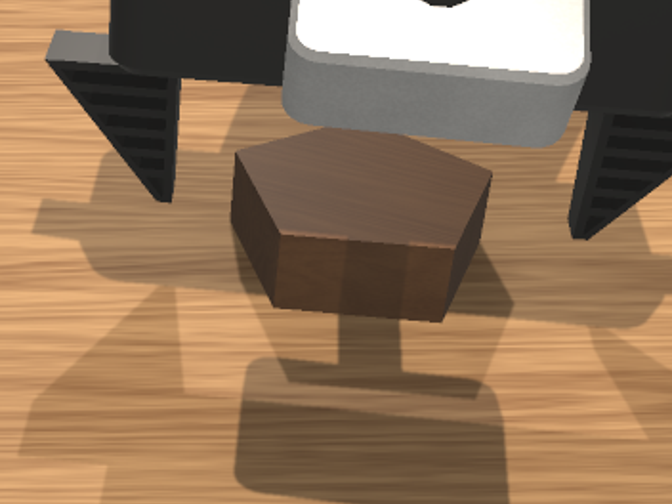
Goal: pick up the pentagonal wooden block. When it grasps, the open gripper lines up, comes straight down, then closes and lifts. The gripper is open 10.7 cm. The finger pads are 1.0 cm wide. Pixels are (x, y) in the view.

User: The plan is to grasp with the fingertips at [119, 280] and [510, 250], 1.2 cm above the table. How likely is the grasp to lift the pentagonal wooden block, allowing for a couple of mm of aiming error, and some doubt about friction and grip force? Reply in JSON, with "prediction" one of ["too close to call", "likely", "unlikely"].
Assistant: {"prediction": "too close to call"}
